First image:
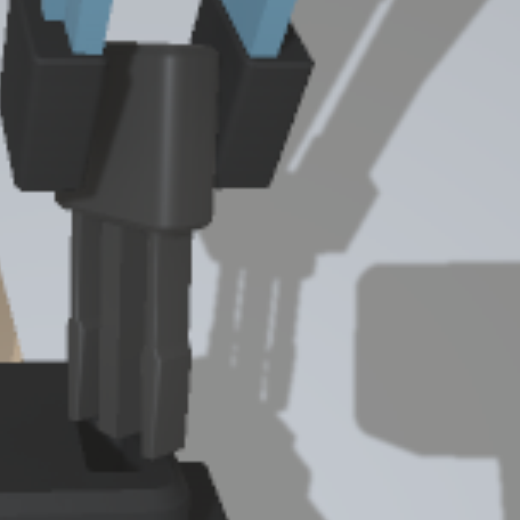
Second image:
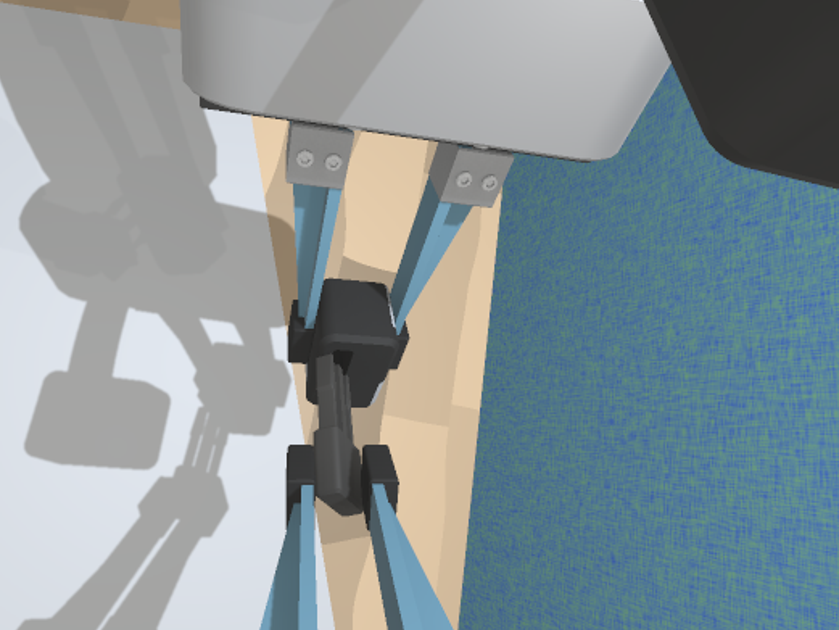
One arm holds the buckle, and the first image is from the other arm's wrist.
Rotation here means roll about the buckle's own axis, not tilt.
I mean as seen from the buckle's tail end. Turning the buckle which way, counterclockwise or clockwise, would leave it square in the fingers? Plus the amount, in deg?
25 degrees clockwise
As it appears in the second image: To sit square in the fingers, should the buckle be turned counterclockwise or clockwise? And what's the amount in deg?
25 degrees clockwise
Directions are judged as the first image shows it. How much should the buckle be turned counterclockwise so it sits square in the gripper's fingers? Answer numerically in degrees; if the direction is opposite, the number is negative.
-25
